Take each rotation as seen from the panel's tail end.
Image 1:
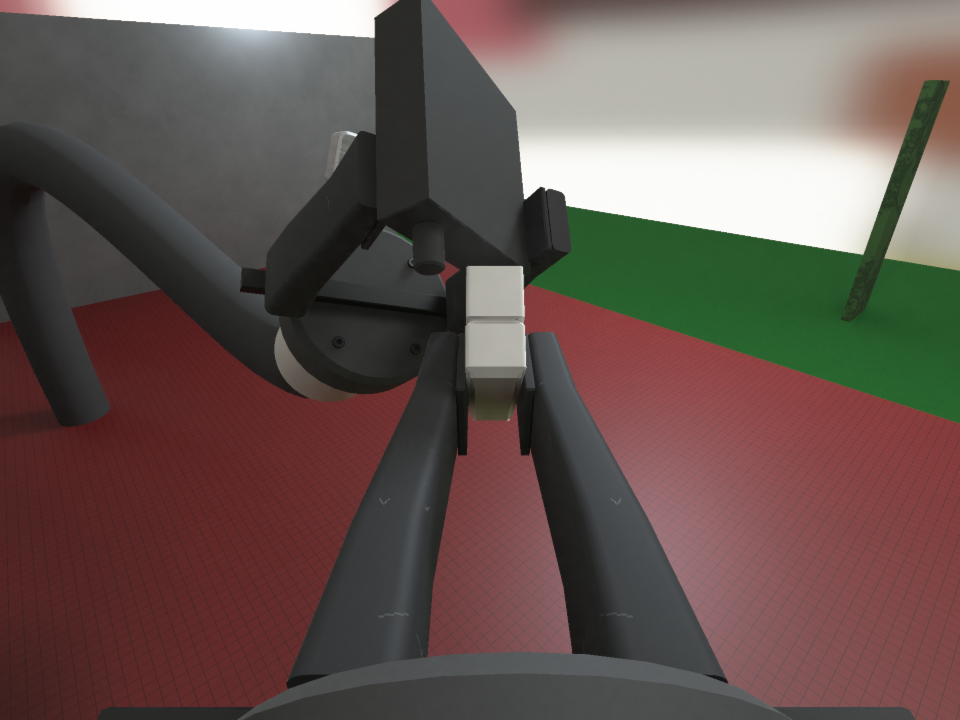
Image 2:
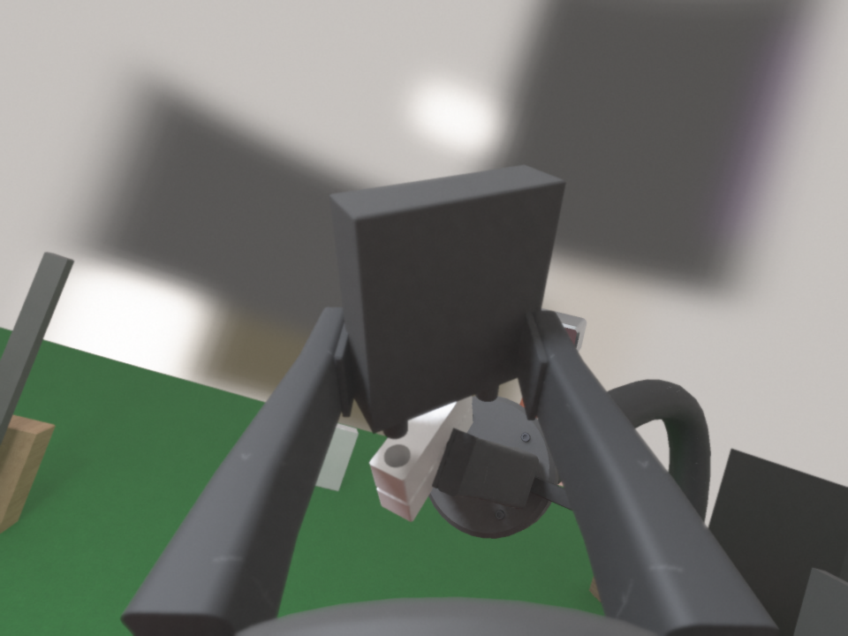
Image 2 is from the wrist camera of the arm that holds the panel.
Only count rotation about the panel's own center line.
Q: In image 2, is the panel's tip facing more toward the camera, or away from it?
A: away
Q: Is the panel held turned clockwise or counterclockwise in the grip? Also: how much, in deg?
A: counterclockwise, 29°
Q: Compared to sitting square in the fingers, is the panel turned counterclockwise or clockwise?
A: counterclockwise
